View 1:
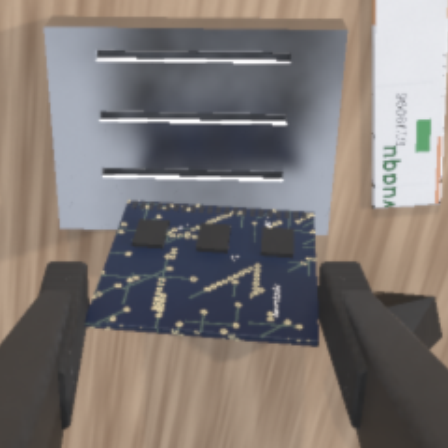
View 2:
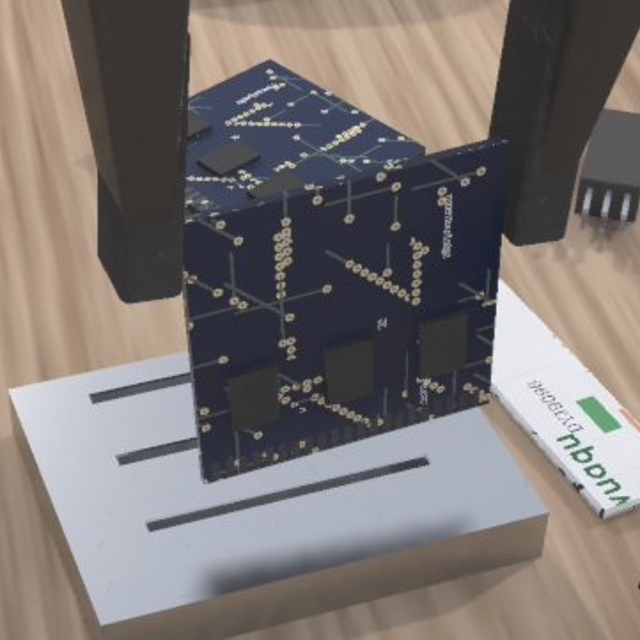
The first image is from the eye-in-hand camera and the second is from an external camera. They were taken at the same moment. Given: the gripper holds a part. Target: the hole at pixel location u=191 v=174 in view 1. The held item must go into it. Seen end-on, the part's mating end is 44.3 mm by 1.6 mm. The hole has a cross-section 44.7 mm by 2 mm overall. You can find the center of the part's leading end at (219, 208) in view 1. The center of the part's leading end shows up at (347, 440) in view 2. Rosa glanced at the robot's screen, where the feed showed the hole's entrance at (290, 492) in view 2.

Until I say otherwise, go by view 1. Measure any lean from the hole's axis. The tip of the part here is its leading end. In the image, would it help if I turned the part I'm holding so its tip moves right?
No
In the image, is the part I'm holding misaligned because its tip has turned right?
Yes
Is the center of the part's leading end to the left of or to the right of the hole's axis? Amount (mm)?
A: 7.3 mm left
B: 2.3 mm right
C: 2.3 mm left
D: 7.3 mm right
D
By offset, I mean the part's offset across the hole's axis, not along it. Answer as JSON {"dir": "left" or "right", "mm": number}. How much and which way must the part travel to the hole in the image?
{"dir": "left", "mm": 7.3}
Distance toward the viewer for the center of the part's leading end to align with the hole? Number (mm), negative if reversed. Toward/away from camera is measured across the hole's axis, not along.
3.3
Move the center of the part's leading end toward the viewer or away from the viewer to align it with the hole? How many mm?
Toward, 3.3 mm
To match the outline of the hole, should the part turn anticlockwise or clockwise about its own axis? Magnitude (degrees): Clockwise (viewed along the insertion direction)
Anticlockwise, 0.3°
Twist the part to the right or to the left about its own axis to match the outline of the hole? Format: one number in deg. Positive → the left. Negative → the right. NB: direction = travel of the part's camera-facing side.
0.3
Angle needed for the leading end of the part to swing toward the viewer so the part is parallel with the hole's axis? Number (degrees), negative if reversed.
-2.5
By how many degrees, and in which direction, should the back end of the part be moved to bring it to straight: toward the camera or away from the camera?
2.5°, toward the camera
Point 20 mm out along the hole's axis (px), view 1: (188, 212)
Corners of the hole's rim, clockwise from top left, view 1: (102, 168), (282, 172), (281, 179), (102, 175)
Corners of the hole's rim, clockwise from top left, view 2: (146, 521), (424, 455), (429, 463), (150, 530)
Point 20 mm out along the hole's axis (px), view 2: (293, 390)
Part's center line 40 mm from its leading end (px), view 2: (345, 223)
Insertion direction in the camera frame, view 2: [-0.01, 0.70, 0.71]
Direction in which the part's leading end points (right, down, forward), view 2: [0.04, 0.66, 0.75]
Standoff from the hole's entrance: 11.3 mm
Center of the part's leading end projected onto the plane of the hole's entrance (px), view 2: (343, 496)
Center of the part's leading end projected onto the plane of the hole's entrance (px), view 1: (220, 187)
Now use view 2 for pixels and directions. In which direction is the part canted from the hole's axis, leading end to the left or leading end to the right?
Right
